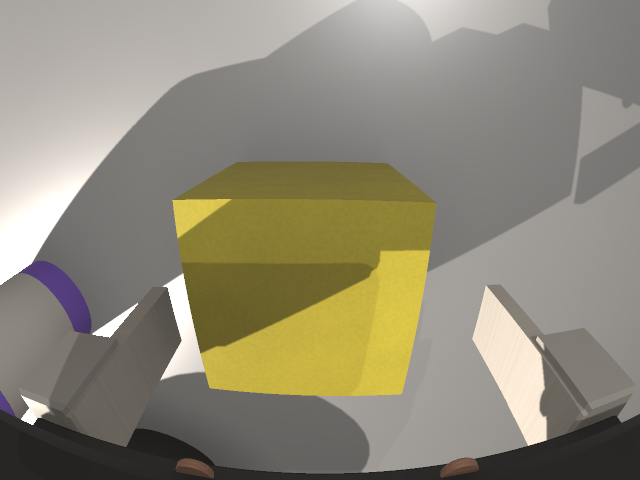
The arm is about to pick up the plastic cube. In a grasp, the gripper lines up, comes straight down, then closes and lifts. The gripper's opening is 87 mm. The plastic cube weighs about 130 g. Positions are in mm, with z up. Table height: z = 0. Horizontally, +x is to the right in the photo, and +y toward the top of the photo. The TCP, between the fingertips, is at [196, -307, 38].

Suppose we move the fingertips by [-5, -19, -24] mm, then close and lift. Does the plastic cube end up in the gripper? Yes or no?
Yes

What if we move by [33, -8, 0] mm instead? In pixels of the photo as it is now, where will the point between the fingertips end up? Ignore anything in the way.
[439, 338]

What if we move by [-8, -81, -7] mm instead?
[306, 454]
